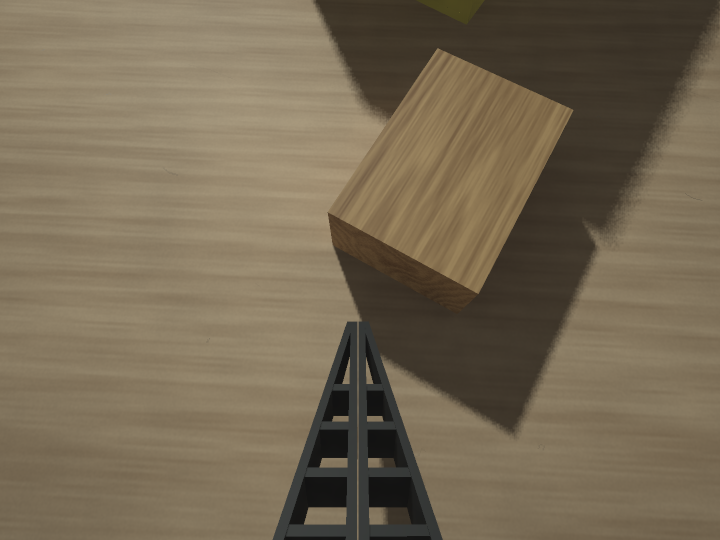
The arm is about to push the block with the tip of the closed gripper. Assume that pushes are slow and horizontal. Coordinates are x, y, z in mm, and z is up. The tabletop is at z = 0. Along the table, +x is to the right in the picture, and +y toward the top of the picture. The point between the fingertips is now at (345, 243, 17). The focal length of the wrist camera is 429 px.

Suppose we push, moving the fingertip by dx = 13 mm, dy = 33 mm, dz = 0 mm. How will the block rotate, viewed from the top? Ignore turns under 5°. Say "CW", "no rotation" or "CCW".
CW
